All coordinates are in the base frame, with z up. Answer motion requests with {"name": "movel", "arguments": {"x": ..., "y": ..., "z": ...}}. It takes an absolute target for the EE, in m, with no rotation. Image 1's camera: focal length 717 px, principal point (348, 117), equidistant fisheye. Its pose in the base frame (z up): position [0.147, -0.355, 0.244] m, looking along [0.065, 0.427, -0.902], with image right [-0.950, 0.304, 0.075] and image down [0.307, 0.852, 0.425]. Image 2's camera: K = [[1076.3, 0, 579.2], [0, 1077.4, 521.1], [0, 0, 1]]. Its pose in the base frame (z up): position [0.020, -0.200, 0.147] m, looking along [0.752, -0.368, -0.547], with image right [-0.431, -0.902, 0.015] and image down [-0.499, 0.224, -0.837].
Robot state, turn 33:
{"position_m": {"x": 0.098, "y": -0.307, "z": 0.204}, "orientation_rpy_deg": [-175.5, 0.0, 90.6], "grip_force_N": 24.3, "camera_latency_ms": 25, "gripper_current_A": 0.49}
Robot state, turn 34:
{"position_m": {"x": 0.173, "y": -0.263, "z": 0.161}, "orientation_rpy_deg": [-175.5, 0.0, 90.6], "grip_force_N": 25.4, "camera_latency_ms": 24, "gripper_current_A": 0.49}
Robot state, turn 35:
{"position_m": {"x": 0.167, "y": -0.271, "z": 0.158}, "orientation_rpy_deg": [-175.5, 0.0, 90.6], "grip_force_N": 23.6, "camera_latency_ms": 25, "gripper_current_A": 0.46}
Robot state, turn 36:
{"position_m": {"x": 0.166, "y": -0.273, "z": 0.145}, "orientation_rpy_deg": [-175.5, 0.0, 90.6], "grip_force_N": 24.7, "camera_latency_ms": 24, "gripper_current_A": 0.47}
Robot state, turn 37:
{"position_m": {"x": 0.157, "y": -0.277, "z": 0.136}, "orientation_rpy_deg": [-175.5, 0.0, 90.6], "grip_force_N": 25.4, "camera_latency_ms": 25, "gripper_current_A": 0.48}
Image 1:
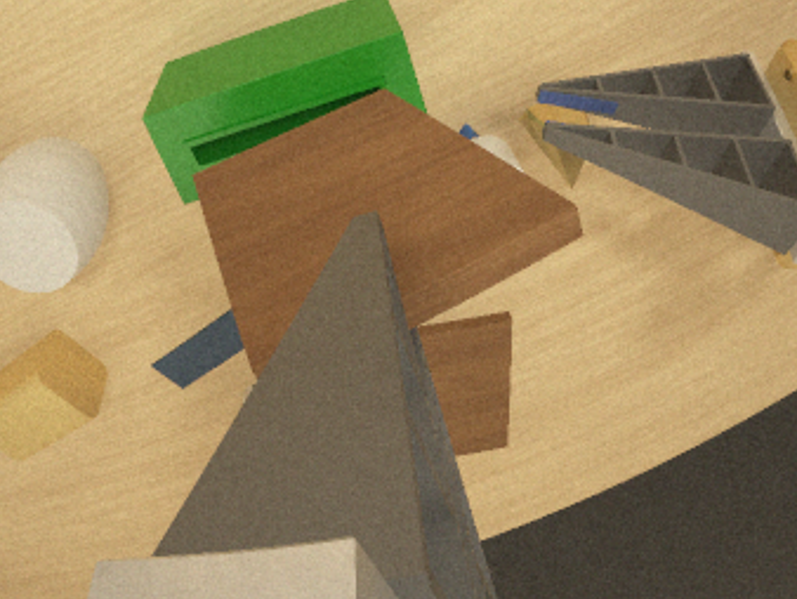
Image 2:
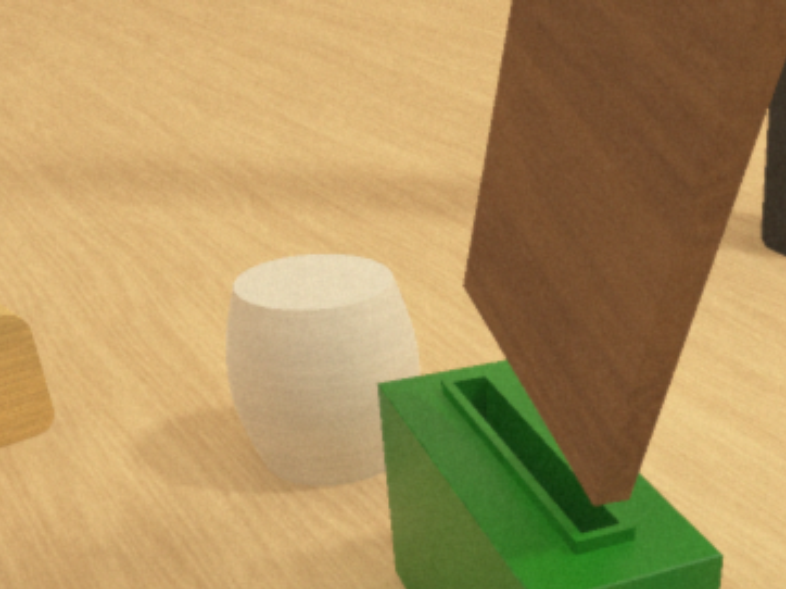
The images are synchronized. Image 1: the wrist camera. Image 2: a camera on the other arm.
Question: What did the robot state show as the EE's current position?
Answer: {"x": 0.157, "y": -0.277, "z": 0.136}
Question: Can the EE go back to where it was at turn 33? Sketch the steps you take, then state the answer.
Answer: Now at {"x": 0.157, "y": -0.277, "z": 0.136}
Move by {"x": -0.059, "y": -0.030, "z": 0.068}
x: 0.157 - 0.059 = 0.098
y: -0.277 - 0.030 = -0.307
z: 0.136 + 0.068 = 0.204
Answer: {"name": "movel", "arguments": {"x": 0.098, "y": -0.307, "z": 0.204}}
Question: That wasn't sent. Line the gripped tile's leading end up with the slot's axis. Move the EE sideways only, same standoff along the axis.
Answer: {"name": "movel", "arguments": {"x": 0.159, "y": -0.276, "z": 0.136}}
